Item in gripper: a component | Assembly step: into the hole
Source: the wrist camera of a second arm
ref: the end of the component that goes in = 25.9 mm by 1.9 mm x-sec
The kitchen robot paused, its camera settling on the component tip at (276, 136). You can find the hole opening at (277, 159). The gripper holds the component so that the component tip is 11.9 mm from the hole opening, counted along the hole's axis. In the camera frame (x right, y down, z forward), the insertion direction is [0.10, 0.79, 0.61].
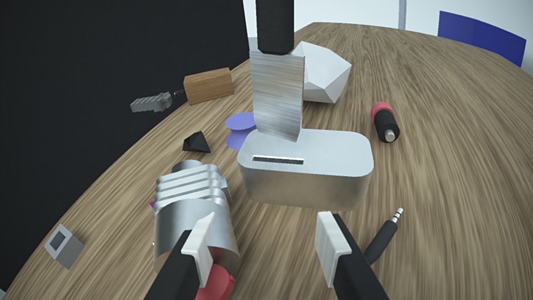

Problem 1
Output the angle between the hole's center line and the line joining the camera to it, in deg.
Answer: 50°

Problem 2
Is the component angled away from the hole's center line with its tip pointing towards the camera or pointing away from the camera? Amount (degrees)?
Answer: away, 1°

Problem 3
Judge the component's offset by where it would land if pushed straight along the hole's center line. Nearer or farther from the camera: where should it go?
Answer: nearer

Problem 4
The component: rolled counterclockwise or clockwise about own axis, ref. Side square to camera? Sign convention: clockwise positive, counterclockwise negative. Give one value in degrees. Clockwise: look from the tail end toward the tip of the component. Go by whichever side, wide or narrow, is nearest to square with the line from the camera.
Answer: +27

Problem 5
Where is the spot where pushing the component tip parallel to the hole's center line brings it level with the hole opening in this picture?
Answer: (278, 154)

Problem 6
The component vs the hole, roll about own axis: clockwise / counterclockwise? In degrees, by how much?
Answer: clockwise, 15°

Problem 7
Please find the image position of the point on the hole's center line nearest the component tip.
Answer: (275, 141)
